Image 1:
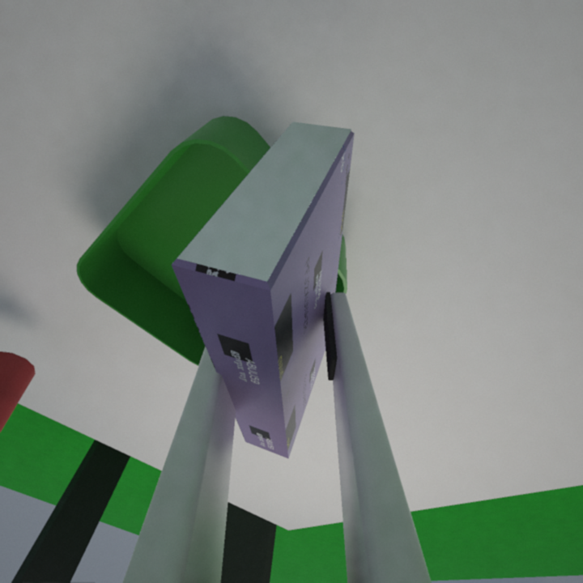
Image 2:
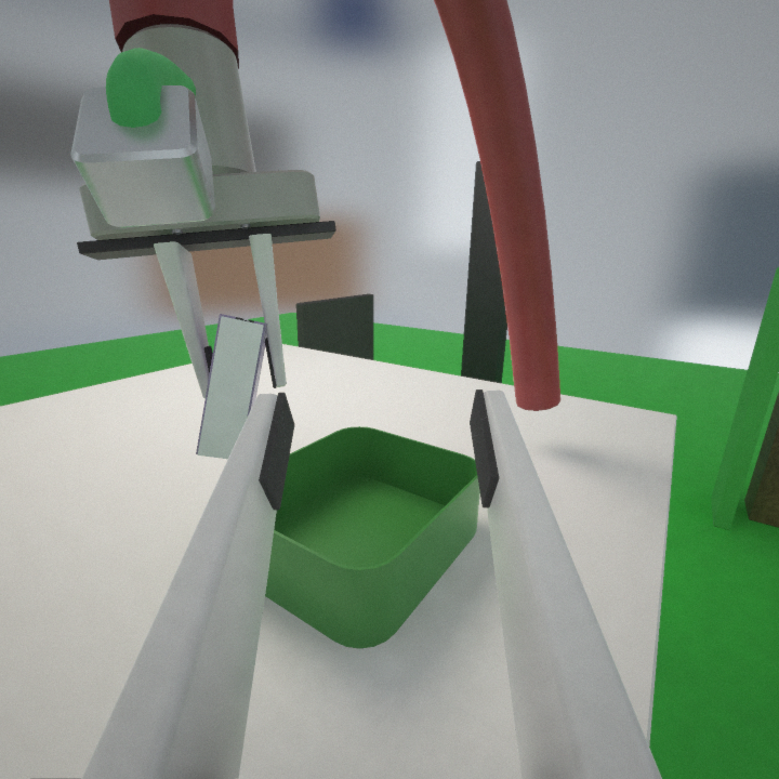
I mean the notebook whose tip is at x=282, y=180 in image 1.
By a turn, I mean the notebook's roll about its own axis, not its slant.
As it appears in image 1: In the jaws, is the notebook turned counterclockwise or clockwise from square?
clockwise
